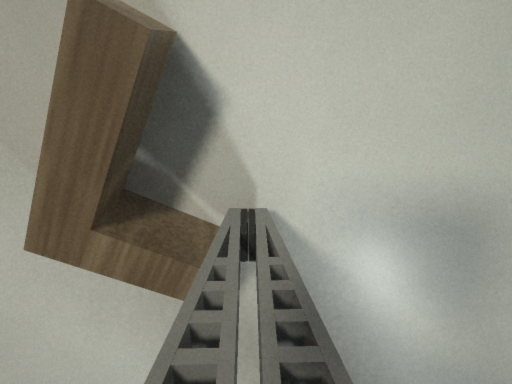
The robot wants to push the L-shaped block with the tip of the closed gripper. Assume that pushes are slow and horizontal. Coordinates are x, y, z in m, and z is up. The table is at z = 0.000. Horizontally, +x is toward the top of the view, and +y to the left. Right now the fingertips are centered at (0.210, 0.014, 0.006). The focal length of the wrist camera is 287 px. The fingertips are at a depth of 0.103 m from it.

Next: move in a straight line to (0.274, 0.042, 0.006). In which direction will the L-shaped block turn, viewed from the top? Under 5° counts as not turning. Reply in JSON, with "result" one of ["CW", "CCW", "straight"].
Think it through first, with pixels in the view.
The push goes from (248, 222) to (132, 14).
In the view, it goes mostly up.
The center of mass is at (121, 182). Projected to the push's height, it's at (130, 173).
The push's line passes right of the center of mass.
Pushing up, right of the center of mass, turns it counterclockwise.
Answer: {"result": "CCW"}

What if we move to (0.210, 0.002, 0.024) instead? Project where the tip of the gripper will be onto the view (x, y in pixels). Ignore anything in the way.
(285, 256)

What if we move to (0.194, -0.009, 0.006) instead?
(306, 256)

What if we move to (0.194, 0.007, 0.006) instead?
(265, 256)
